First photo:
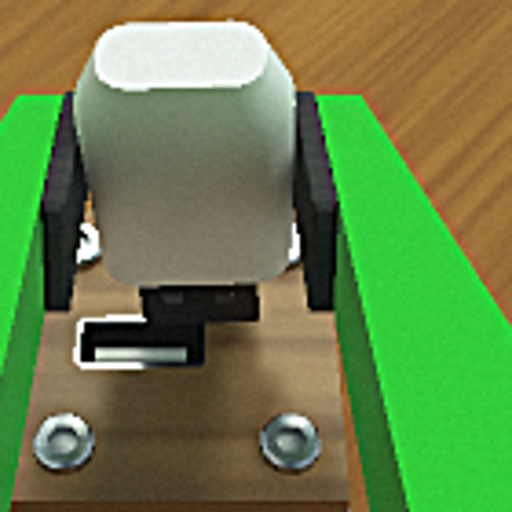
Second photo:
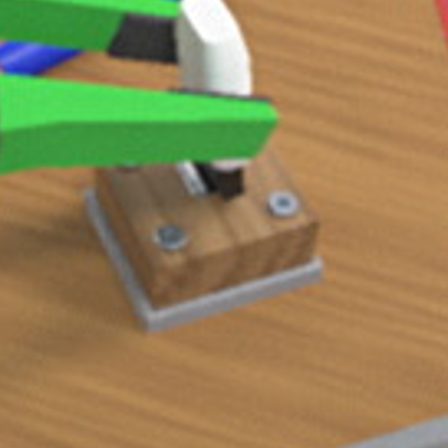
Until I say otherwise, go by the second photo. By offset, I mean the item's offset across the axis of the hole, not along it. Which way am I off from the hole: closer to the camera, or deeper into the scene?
Closer to the camera.
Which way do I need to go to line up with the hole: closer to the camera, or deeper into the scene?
Deeper into the scene.
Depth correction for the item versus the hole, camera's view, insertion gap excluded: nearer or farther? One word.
farther
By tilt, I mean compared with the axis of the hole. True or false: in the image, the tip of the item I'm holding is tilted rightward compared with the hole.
True
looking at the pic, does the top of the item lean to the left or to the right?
left
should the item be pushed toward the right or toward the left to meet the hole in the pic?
toward the left
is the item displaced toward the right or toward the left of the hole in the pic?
toward the right
